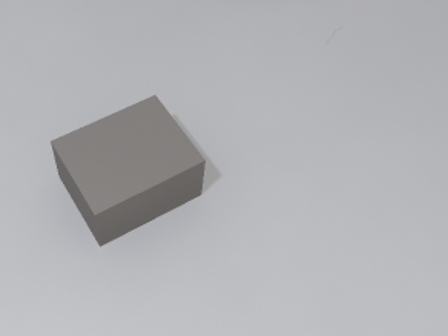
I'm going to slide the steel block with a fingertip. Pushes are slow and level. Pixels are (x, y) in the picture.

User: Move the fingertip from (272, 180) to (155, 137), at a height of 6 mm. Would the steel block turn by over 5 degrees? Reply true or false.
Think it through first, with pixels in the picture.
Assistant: In the picture, it goes mostly left.
The center of mass is at (128, 168). Projected to the push's height, it's at (128, 174).
The push's line passes above the center of mass.
Pushing left, above the center of mass, turns it counterclockwise.
Answer: true
